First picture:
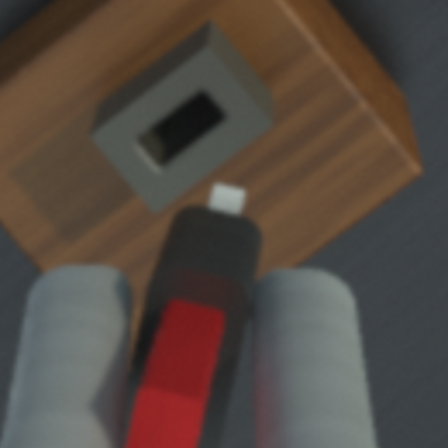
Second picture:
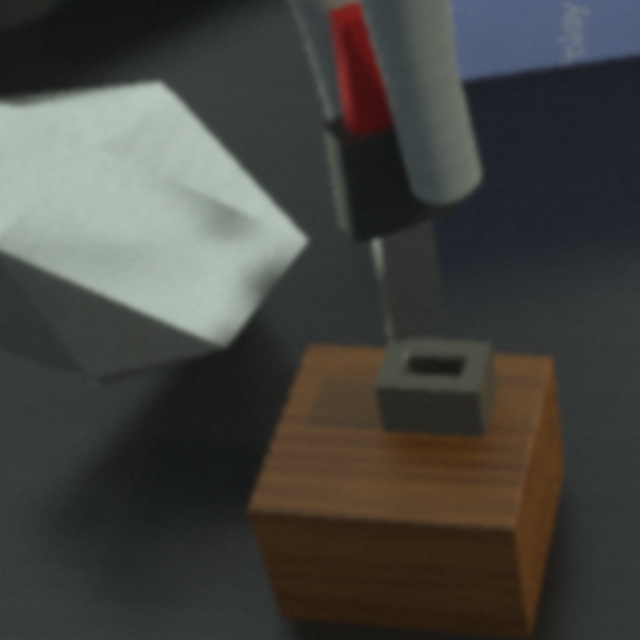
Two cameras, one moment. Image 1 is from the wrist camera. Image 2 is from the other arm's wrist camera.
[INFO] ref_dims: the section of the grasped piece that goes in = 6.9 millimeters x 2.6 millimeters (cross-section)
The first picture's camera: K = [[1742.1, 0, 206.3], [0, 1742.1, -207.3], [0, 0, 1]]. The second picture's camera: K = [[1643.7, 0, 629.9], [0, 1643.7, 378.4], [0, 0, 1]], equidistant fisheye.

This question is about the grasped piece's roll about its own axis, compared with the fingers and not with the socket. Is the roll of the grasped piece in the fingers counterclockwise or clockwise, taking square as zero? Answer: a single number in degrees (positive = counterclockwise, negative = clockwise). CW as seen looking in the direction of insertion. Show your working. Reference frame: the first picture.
Across its tip, its midline runs from [206, 221] to [236, 228]
Square in the fingers, that would run from [206, 224] to [237, 225]
So it's rolled about 11° clockwise
Answer: -11
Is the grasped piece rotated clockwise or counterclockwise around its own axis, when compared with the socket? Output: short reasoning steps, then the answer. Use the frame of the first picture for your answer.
Across its tip, its midline runs from [206, 221] to [236, 228]
Matched to the socket, that would run from [212, 212] to [231, 237]
So it's rolled about 39° counterclockwise
Answer: counterclockwise
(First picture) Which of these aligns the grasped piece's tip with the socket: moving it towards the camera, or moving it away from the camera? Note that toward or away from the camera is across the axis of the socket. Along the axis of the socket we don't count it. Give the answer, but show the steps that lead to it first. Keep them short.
The first picture: tip at [221, 224], socket at [181, 130]
The second picture: tip at [416, 329], socket at [433, 364]
Let g be the gap along the axis, d the offset away from the first picture's camera, and s the offset to the right in the first picture
s ≈ 4.4 mm
In the first picture it looks 7.2 mm out along the axis: 0.34 g + 0.94 d - 0.04 s = 7.2
In the second picture it looks 4.5 mm out along the axis: 0.74 g - 0.31 d - 0.6 s = 4.5
Solving: g = 11.2 mm, d = 3.8 mm
Answer: towards
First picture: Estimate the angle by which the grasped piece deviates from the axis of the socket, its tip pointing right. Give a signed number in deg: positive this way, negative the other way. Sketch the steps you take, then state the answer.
Tip at [221, 224]
30 mm back along its center line: [182, 370]
If it were straight, that would be at [210, 402]
The difference has a component of 31.2 px left
At about 14.9 px/mm, that's 31.2 / 14.9 = 2.1 mm
Its tail end leans asin(2.1 / 30) = 4° that way, so its tip points right
Answer: 4
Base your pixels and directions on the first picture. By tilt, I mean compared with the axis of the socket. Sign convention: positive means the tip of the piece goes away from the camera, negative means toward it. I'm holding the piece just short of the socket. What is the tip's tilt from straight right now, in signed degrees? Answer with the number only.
4
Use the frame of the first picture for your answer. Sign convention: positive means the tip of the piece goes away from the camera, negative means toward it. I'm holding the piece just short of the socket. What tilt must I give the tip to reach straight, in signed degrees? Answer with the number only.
-4
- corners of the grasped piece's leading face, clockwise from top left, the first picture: [215, 182], [245, 189], [228, 267], [198, 260]
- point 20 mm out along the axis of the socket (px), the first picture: [168, 217]
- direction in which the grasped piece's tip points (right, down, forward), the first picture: [0.10, -0.08, 0.99]
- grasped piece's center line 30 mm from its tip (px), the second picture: [387, 117]
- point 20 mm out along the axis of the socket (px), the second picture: [413, 245]
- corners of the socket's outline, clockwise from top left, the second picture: [407, 353], [465, 356], [459, 374], [401, 371]
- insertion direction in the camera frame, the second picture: [0.04, 0.72, 0.69]
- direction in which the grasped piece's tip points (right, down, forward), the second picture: [0.04, 0.79, 0.62]
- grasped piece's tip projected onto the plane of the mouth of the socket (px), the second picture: [427, 395]
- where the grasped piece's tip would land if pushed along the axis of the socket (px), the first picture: [224, 175]
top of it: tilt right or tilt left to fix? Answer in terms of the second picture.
left
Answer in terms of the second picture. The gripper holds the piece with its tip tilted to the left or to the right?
The tip is tilted to the left.
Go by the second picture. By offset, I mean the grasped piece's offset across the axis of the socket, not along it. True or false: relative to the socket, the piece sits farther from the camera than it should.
False
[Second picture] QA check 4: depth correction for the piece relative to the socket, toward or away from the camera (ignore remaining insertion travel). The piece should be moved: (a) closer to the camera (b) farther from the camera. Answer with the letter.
b
